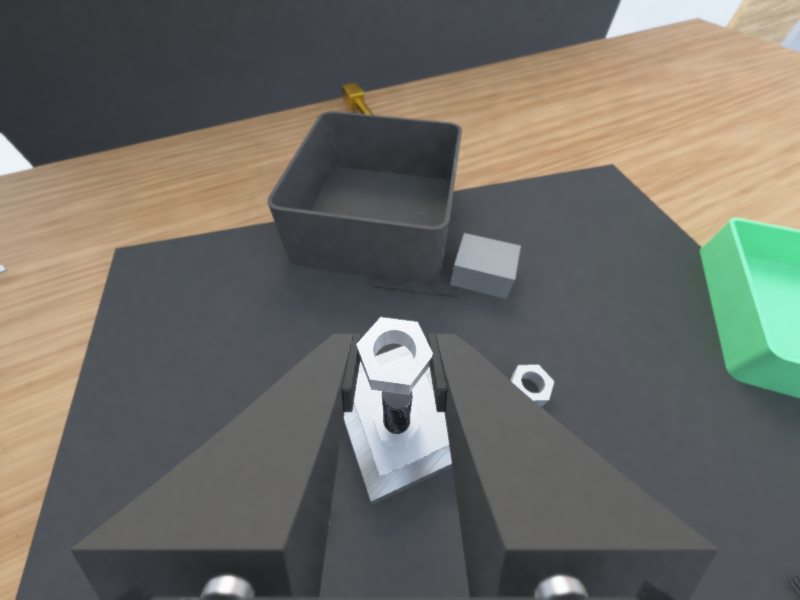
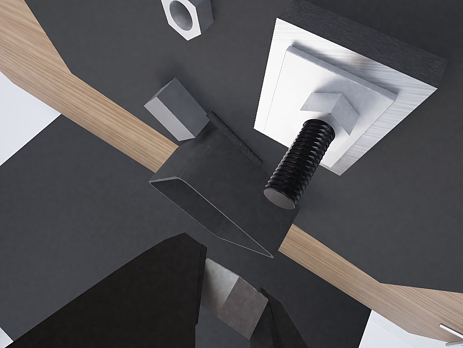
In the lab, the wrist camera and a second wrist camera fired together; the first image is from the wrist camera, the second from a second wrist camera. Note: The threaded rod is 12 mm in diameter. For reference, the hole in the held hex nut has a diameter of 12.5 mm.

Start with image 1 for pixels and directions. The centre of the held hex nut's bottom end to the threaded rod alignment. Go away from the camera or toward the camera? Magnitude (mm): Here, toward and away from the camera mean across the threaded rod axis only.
0.0 mm
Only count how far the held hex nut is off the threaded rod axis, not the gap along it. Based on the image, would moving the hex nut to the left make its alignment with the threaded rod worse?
Yes
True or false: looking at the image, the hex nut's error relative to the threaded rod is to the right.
False
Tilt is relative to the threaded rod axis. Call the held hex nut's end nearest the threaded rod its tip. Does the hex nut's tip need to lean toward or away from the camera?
It needs to lean toward the camera.
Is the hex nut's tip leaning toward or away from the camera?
It's leaning away from the camera.
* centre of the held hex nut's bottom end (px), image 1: [394, 362]
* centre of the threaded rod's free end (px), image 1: [397, 394]
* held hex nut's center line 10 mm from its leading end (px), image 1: [394, 349]
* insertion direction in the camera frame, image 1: [0.00, 0.59, 0.81]
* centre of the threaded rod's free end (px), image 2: [278, 199]
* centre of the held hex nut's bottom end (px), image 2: [235, 279]
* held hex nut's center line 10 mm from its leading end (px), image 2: [215, 313]
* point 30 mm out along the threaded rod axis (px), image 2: [227, 284]
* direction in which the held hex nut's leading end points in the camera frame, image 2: [0.53, -0.73, 0.43]
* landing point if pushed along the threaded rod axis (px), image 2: [280, 201]
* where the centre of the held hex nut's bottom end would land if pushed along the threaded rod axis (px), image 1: [394, 394]
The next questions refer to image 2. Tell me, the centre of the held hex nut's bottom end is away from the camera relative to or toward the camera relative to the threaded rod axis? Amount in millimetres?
away, 0.5 mm
